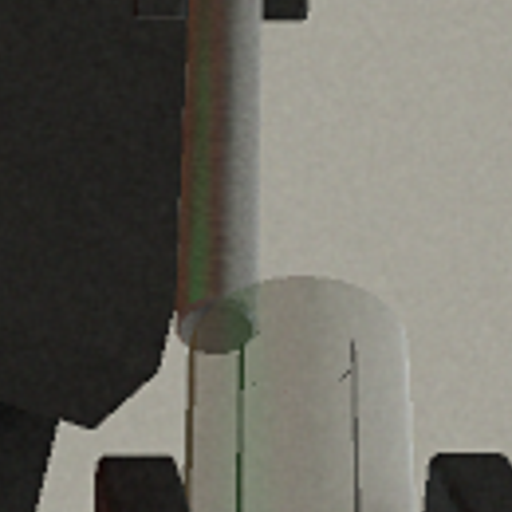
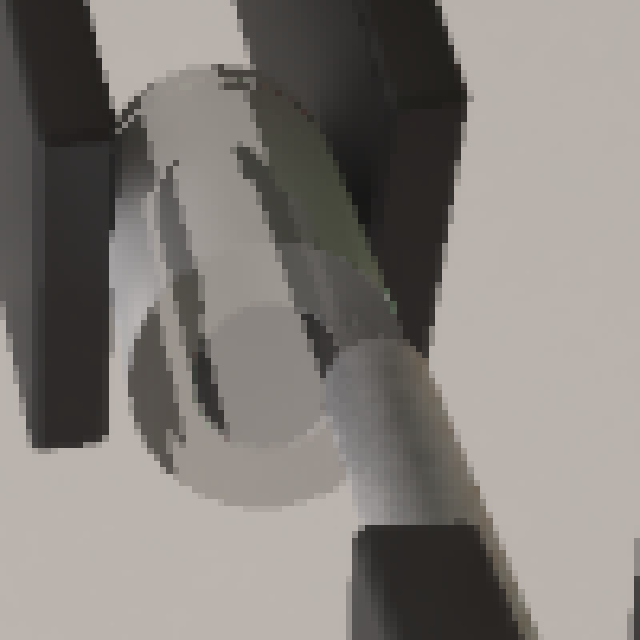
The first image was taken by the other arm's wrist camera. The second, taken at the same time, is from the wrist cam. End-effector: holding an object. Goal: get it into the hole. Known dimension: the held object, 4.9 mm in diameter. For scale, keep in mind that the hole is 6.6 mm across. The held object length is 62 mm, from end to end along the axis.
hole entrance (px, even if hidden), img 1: (296, 353)
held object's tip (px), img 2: (377, 387)
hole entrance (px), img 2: (268, 377)
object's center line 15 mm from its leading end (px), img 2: (424, 517)
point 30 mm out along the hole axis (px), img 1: (295, 17)
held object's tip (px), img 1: (216, 330)
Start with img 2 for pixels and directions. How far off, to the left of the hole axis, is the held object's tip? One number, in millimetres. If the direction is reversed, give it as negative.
-4
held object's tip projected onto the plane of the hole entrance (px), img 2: (372, 375)
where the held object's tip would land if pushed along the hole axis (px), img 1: (215, 350)
